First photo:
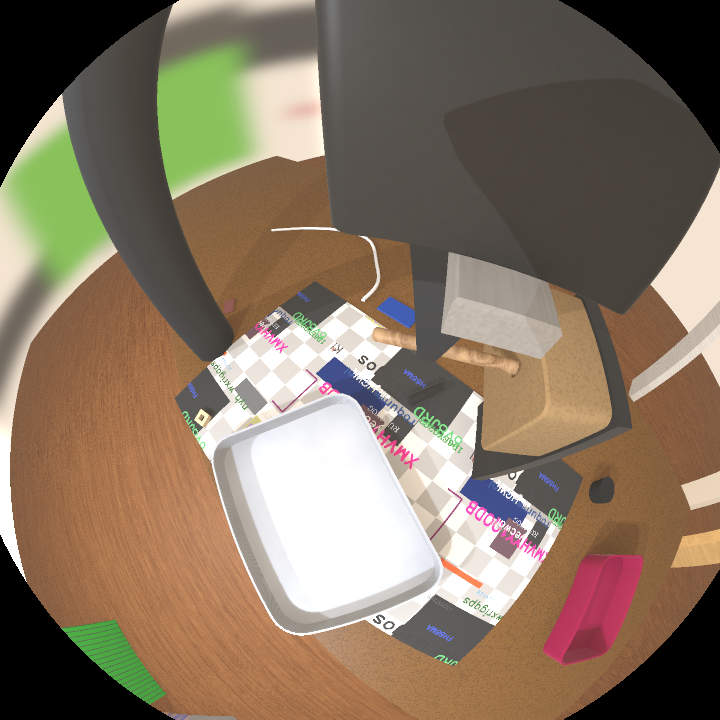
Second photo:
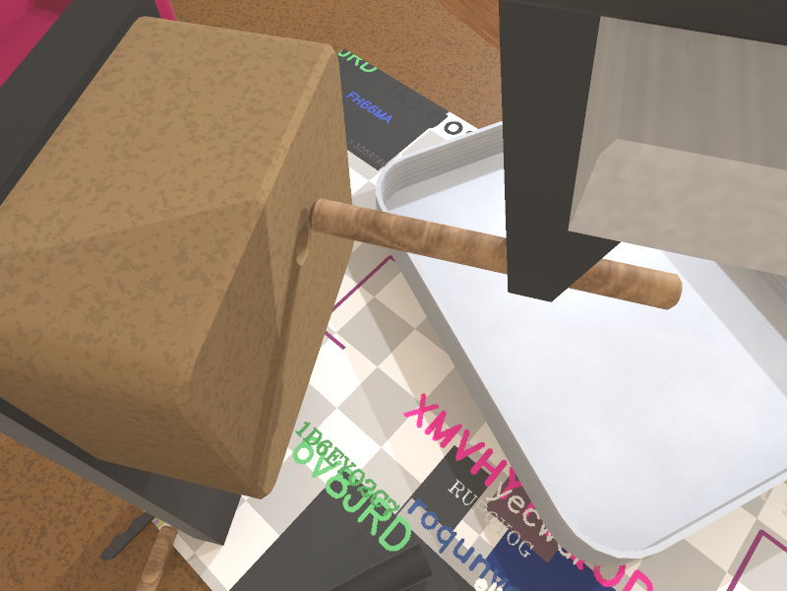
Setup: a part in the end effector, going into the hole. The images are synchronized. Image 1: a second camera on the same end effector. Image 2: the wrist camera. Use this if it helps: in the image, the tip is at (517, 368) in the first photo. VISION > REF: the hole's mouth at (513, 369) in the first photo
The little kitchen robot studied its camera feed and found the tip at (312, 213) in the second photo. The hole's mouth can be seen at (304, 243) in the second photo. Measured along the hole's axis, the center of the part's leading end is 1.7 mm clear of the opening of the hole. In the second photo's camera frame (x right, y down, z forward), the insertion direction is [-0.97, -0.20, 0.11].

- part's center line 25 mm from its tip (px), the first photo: (472, 356)
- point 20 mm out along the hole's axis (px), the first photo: (480, 361)
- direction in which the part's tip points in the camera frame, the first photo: [0.97, 0.23, -0.13]
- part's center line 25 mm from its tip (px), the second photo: (427, 239)
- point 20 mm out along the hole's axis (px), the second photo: (393, 261)
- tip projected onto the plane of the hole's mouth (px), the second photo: (305, 212)
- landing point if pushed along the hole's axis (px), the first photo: (519, 368)
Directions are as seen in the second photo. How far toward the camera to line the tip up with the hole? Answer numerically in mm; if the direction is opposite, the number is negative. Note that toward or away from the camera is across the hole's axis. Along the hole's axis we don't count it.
-3.4
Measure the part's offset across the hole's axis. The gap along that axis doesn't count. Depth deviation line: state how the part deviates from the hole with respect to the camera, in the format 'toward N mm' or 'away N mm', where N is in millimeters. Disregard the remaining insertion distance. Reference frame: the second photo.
toward 3.4 mm
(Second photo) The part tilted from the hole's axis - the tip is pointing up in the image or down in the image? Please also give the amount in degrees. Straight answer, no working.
up, 2°
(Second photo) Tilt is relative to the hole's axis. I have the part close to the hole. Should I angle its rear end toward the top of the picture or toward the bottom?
Top
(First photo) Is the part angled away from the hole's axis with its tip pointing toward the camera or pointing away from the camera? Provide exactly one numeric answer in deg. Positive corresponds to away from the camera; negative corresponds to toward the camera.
-1
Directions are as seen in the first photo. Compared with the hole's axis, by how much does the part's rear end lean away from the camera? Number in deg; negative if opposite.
+1
